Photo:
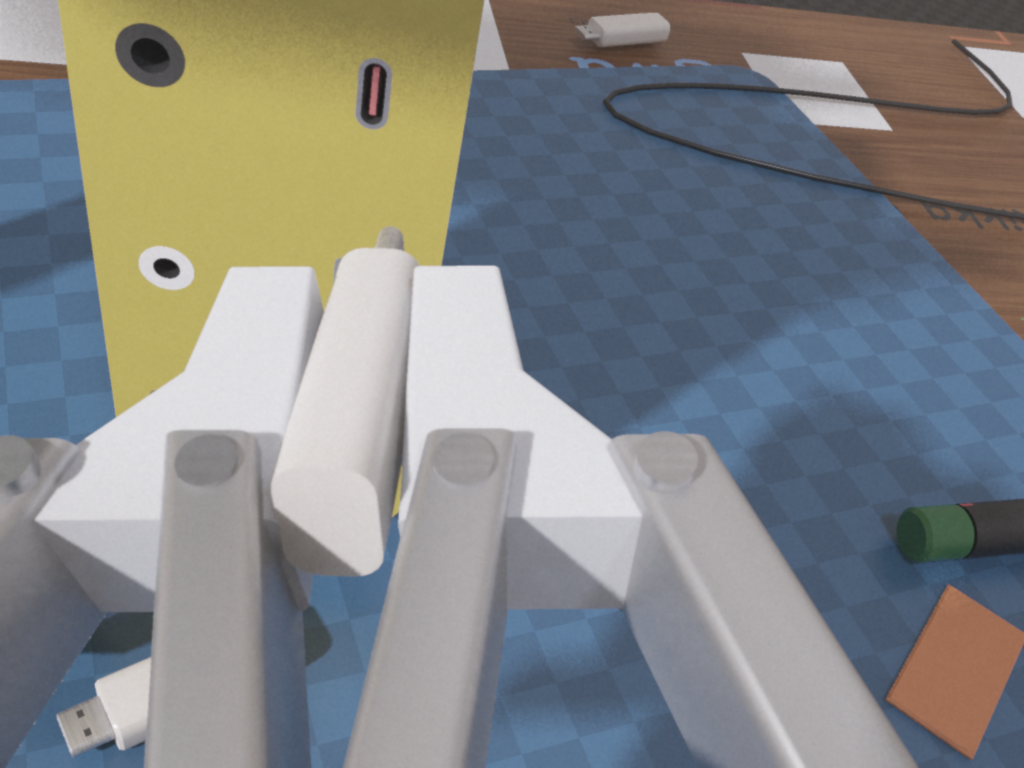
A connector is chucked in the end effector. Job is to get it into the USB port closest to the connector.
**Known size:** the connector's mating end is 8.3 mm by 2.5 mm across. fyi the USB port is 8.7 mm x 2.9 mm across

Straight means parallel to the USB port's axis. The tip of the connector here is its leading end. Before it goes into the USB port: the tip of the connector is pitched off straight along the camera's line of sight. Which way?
Away from the lens
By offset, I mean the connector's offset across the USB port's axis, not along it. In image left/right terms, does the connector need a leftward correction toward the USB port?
Yes
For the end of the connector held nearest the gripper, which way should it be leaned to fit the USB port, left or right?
right
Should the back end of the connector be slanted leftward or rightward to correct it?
It should be slanted rightward.
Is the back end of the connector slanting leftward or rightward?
It slants leftward.
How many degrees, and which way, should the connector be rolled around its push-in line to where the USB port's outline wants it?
10° clockwise.
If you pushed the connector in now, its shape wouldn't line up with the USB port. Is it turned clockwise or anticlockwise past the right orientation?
It's turned anticlockwise past it.
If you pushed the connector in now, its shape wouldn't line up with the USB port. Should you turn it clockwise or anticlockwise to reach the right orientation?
Turn it clockwise.
